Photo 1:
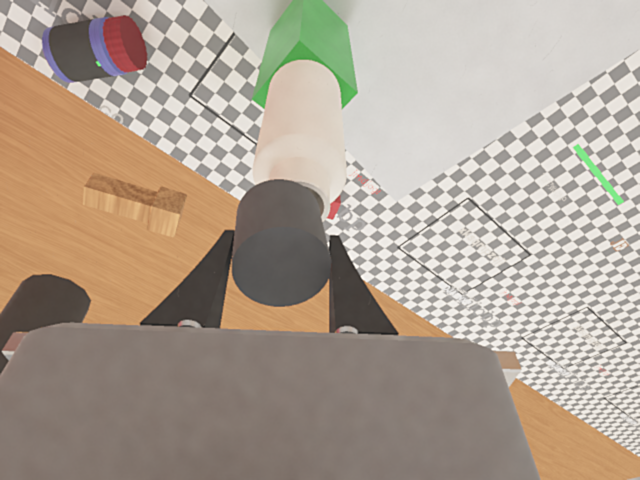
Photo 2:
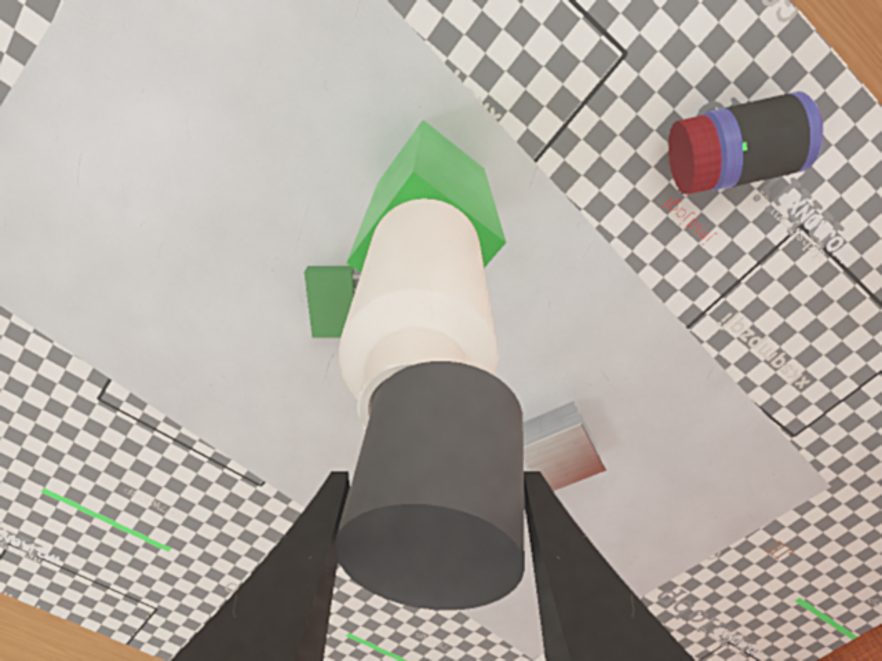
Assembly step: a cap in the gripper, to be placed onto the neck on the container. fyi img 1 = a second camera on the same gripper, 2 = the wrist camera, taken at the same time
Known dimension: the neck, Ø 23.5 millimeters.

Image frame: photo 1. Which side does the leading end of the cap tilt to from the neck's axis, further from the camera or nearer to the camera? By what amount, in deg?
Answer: Further, 10°

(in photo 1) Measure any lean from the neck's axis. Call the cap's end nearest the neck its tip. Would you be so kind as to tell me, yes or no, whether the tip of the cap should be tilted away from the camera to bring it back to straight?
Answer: No

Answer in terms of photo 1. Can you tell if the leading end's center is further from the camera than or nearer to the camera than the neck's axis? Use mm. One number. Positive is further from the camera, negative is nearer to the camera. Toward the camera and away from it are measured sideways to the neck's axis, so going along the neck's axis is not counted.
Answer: 2

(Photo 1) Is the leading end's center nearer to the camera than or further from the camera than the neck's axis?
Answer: Further

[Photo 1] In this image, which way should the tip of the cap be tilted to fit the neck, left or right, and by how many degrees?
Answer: Right, 5 degrees

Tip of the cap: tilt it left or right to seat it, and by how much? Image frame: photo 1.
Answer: Right by 5°

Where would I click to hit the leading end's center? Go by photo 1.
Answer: [278, 216]

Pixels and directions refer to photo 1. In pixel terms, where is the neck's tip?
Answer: [297, 207]

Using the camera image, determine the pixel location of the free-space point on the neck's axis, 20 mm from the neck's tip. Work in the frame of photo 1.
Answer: [295, 245]

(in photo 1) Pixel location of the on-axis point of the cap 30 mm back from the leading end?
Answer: [282, 267]

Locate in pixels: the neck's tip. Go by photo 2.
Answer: [415, 411]

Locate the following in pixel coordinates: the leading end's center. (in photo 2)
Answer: [447, 416]

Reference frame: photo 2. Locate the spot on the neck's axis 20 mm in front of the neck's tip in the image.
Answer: [410, 479]

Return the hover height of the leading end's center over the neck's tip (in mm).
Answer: 4 mm

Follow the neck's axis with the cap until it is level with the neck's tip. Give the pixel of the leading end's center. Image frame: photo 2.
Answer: [447, 405]

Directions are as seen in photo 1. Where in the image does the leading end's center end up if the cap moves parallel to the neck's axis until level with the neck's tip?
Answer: [279, 209]

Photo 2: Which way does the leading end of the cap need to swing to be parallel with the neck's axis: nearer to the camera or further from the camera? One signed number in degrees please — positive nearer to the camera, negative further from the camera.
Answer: -10

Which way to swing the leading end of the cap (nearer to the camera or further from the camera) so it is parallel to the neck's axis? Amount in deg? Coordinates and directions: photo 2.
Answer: Further, 10°
